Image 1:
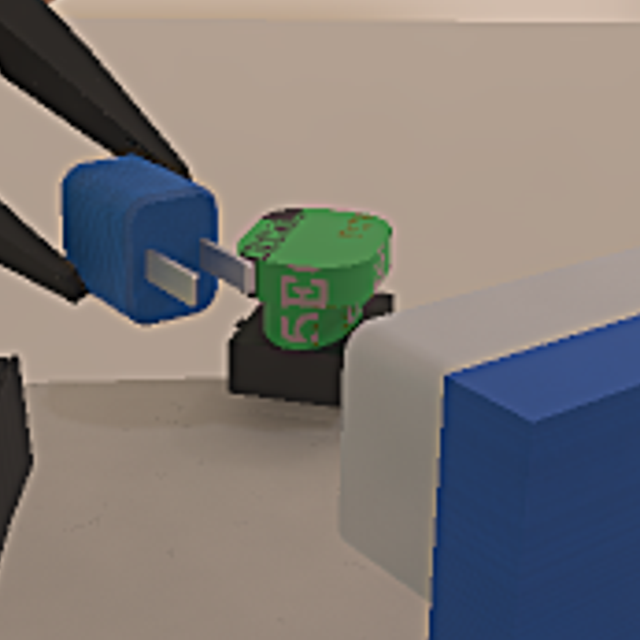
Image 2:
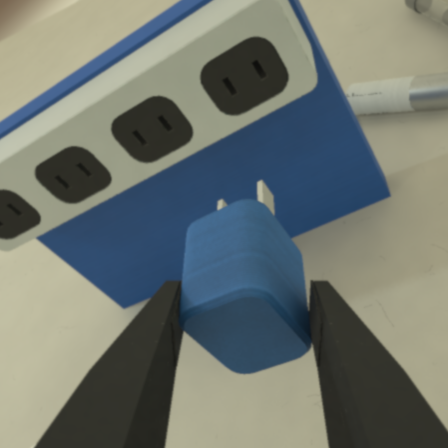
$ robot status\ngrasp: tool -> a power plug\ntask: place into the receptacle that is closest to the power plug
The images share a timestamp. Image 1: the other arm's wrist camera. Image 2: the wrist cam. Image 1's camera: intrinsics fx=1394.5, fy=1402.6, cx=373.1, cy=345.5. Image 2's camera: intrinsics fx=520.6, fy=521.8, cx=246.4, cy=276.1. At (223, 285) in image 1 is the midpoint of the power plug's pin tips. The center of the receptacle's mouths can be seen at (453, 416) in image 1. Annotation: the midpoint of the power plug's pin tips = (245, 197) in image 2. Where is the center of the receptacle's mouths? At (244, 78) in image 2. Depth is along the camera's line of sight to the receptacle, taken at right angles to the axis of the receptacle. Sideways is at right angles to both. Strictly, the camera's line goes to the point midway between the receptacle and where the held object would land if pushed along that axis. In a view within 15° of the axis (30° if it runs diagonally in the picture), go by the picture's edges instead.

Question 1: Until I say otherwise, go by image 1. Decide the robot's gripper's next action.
It's lined up and straight, so push it straight in.

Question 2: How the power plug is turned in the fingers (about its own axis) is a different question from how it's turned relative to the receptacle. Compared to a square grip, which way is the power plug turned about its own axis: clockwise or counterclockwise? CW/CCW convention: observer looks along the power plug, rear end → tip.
counterclockwise

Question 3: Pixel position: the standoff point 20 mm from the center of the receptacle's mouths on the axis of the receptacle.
(377, 373)

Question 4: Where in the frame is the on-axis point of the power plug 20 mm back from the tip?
(171, 255)

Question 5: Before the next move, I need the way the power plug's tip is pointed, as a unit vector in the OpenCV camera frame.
[0.62, 0.33, -0.71]

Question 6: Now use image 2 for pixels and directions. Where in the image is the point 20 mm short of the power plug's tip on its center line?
(246, 248)

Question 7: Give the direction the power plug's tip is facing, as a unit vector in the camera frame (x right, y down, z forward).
[-0.01, -0.74, 0.67]

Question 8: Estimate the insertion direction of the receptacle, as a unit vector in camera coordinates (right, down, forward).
[-0.01, -0.74, 0.67]

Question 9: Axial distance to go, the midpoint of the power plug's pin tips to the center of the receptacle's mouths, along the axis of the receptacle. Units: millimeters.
69 mm

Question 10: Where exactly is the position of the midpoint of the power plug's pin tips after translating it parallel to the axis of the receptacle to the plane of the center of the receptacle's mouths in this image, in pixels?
(243, 77)

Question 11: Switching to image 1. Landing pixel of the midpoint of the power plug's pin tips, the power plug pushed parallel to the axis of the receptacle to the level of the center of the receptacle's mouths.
(453, 413)
